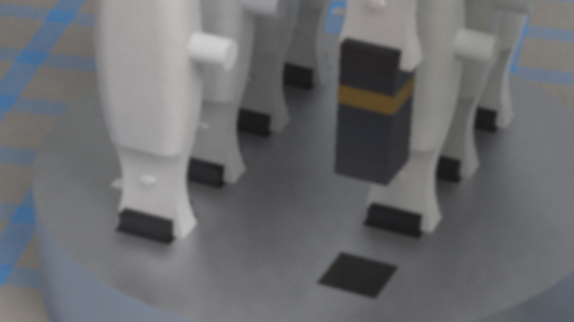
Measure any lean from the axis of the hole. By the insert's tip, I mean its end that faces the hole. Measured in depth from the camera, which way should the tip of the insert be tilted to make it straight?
Away from the camera

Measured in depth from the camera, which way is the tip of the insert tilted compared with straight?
Toward the camera

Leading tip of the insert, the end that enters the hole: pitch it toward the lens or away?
Away

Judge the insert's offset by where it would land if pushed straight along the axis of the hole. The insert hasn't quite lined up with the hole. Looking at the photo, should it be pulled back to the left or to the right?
It should be pulled back to the left.

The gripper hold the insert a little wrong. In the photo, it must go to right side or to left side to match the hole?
Left side

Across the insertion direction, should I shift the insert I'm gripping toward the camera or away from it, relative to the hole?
I should shift it toward the camera.

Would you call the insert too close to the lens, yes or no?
No

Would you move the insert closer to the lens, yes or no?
Yes
